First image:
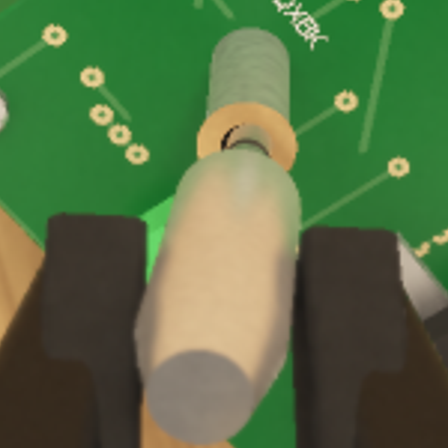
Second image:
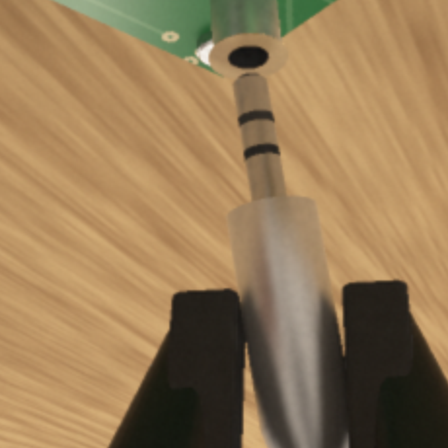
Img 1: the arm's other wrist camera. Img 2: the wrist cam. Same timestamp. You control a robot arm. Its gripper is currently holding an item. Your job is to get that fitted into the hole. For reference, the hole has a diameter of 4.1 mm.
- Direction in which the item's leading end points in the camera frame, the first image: [0.01, -0.36, 0.93]
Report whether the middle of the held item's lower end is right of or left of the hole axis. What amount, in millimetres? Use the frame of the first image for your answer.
Right, 0.3 mm
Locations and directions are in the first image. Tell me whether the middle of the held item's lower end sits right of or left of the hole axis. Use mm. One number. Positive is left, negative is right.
-0.3
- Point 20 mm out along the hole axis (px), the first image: (240, 289)
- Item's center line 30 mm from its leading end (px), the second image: (299, 374)
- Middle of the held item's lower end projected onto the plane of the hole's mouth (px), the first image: (251, 133)
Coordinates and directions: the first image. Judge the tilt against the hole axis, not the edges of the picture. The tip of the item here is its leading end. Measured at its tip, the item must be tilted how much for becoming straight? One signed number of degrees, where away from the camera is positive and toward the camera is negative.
-9.7°
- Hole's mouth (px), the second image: (248, 57)
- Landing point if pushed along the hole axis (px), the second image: (247, 64)
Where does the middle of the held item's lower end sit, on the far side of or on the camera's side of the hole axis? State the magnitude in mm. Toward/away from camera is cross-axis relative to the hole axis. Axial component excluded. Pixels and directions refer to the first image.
Camera's side, 1.2 mm
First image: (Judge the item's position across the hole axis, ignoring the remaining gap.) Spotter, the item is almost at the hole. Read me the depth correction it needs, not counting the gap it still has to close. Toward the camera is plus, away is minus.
-1.2 mm
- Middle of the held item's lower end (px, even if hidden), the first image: (250, 143)
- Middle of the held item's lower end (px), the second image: (248, 78)
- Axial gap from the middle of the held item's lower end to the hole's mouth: 1.6 mm
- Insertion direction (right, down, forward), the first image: [-0.03, -0.51, 0.86]
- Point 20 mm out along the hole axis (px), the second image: (265, 240)
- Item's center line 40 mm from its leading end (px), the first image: (202, 384)
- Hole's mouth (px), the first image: (246, 146)
